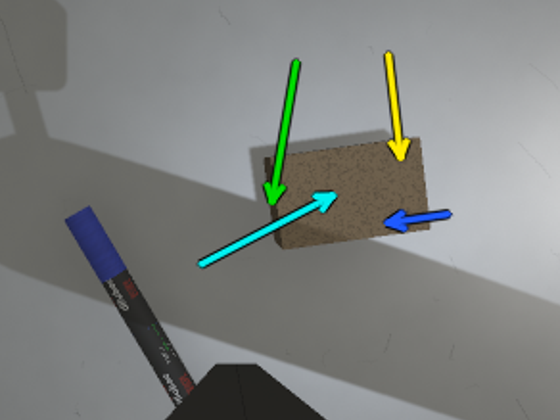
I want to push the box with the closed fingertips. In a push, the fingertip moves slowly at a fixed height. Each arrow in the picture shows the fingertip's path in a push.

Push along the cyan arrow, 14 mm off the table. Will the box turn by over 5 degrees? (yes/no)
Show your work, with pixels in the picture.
The push goes from (201, 264) to (332, 195).
In the picture, it goes mostly right.
The center of mass is at (342, 191).
The push's line passes through the center of mass.
Pushing right, through the center of mass, slides it with almost no turn.
Answer: no
